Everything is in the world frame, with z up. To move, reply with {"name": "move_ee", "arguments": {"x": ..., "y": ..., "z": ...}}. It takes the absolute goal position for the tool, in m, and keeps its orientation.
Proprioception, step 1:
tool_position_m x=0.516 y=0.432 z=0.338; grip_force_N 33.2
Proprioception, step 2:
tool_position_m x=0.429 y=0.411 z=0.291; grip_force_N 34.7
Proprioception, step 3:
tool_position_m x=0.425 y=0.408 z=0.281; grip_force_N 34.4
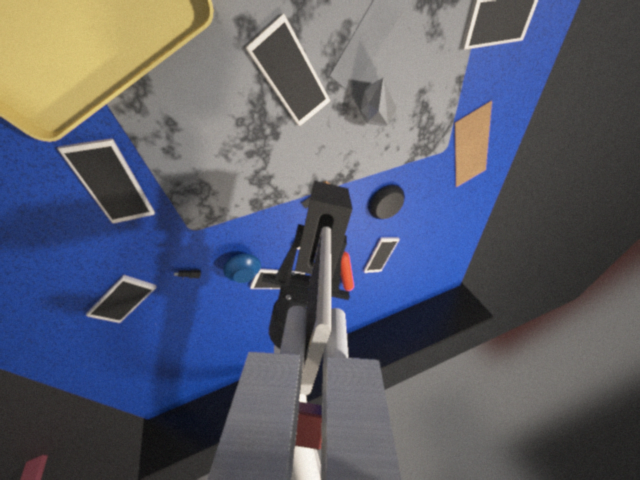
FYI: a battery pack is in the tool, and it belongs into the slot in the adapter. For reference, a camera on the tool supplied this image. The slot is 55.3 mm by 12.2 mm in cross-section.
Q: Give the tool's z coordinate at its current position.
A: 0.281 m
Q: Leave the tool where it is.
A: {"name": "move_ee", "arguments": {"x": 0.425, "y": 0.408, "z": 0.281}}
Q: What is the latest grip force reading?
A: 34.4 N
